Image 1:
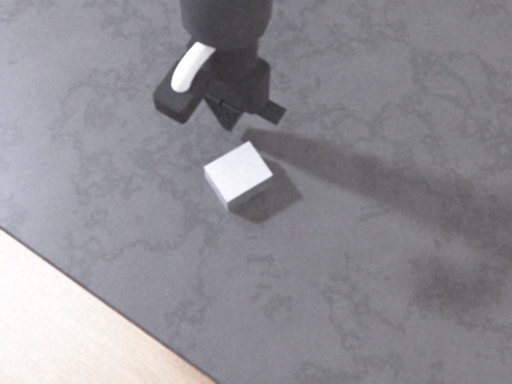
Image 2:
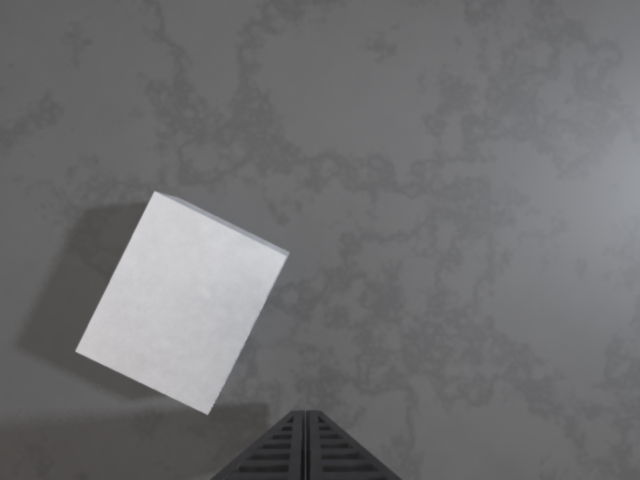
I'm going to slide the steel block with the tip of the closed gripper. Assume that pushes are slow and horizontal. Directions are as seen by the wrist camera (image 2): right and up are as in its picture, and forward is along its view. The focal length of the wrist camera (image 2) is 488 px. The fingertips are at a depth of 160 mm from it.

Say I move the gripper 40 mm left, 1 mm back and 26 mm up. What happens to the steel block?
It slides, and turns clockwise by about 30° (seen from above).

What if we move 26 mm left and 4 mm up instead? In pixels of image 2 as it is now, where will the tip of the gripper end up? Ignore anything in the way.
(225, 424)

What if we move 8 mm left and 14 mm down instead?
(280, 478)
